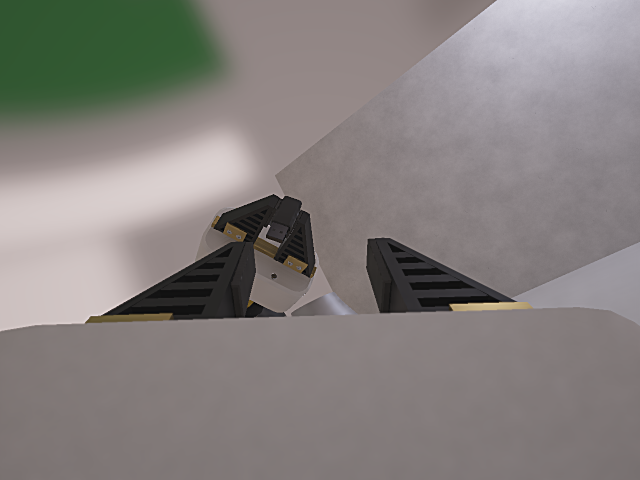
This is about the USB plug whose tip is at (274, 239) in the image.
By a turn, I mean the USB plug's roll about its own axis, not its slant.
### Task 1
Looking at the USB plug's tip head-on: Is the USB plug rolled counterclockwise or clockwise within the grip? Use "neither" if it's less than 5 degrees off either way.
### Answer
counterclockwise
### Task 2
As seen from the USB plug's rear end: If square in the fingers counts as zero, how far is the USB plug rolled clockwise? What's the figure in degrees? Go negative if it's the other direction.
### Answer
15
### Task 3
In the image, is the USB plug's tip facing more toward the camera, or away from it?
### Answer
toward
